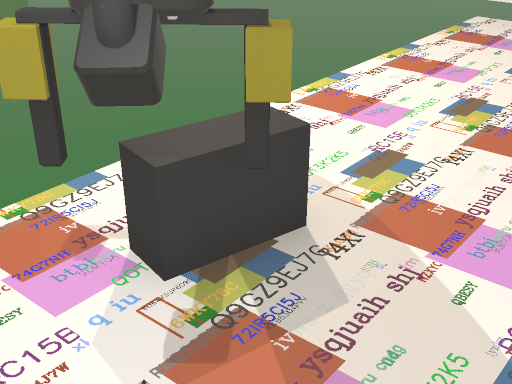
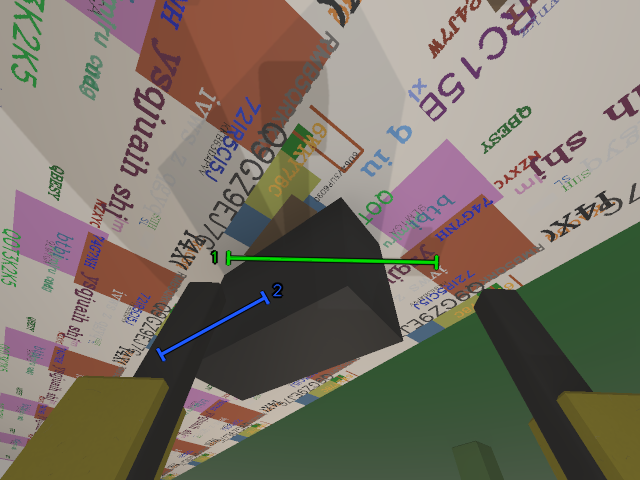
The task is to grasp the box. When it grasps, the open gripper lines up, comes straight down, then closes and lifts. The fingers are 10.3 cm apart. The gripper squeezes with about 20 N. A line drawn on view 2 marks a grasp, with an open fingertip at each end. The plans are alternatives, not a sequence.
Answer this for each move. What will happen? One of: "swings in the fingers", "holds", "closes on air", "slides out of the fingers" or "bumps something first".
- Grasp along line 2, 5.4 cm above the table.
bumps something first
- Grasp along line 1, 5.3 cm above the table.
slides out of the fingers
